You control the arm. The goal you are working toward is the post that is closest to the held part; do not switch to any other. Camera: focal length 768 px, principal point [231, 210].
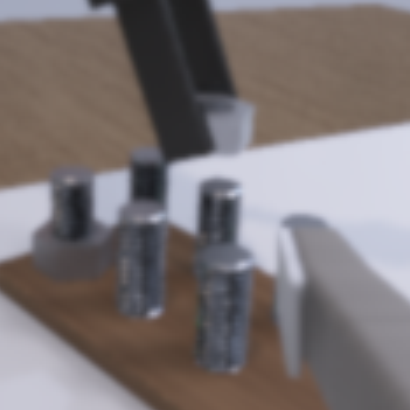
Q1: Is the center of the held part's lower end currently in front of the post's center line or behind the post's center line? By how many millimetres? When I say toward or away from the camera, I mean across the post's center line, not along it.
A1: Unclear from this view: probably between 2.0 mm behind and 19.0 mm behind. I'd look again from closer, or from another side.
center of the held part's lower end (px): [210, 143]
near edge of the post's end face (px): [220, 193]
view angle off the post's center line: 68°
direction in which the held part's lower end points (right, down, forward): [-0.06, 0.91, 0.41]
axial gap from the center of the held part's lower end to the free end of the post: 15.7 mm
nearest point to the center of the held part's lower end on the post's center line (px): [222, 151]
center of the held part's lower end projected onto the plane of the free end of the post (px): [208, 176]
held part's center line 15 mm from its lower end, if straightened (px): [212, 110]
